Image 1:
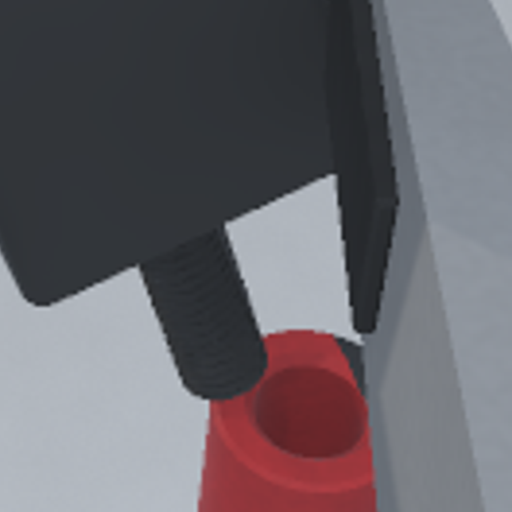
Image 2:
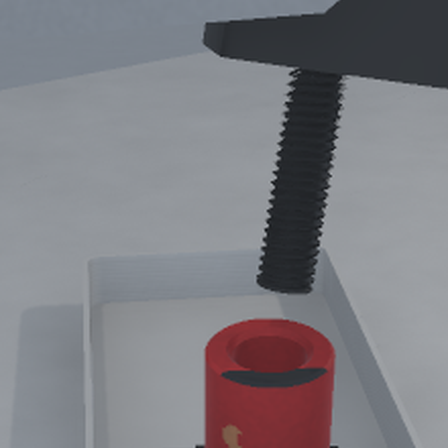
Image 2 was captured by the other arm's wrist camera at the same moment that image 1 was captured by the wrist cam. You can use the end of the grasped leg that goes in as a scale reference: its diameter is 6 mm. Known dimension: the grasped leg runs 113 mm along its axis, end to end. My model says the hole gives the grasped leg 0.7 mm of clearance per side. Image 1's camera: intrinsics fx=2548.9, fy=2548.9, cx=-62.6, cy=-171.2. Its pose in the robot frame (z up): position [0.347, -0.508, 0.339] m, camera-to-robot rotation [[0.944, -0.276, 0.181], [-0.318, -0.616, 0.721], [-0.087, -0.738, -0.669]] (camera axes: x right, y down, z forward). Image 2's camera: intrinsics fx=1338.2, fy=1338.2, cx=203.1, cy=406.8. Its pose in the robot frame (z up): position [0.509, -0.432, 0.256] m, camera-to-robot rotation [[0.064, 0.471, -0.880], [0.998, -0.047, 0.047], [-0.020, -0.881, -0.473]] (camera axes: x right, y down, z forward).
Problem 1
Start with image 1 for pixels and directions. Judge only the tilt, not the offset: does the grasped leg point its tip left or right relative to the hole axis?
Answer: right
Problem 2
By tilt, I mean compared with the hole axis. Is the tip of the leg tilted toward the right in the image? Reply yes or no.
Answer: yes
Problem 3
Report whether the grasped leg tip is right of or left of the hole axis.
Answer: left
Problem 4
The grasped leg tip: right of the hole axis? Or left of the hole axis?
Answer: left
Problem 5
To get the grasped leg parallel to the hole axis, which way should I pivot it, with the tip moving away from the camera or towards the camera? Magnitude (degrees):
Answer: 0 deg
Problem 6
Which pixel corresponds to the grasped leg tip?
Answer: (224, 367)
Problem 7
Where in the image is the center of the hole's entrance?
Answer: (311, 404)
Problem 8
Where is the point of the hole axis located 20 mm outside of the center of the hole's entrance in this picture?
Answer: (345, 197)
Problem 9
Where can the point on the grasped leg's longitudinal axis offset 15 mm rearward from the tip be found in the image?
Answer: (166, 205)
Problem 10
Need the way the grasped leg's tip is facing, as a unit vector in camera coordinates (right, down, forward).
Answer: [0.30, 0.77, 0.56]
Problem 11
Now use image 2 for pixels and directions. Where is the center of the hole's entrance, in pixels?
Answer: (270, 349)
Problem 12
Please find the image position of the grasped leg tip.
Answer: (284, 287)
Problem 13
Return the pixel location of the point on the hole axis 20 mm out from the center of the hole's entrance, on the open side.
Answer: (275, 161)
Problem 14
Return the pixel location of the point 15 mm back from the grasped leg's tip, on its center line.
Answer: (308, 138)
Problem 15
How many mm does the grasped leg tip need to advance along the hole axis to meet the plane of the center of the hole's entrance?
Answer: 3.8 mm
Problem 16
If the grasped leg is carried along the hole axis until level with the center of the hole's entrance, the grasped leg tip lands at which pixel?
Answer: (283, 319)
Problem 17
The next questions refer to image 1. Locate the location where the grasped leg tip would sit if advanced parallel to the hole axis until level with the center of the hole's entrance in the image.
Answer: (219, 403)
